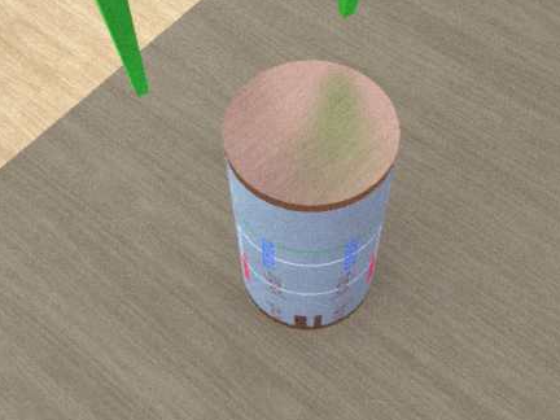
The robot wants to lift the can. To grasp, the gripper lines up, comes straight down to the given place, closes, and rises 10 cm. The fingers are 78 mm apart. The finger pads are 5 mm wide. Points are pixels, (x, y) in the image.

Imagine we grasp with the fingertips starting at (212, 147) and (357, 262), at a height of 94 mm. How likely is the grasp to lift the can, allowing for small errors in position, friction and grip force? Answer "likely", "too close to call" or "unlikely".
too close to call
